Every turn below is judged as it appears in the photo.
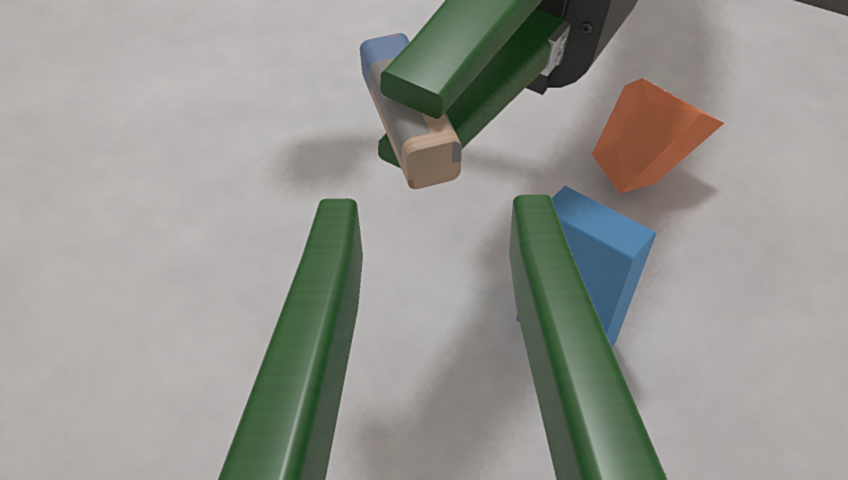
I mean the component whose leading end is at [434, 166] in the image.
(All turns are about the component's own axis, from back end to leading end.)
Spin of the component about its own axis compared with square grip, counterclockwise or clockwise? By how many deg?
5° counterclockwise

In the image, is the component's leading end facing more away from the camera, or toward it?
Toward
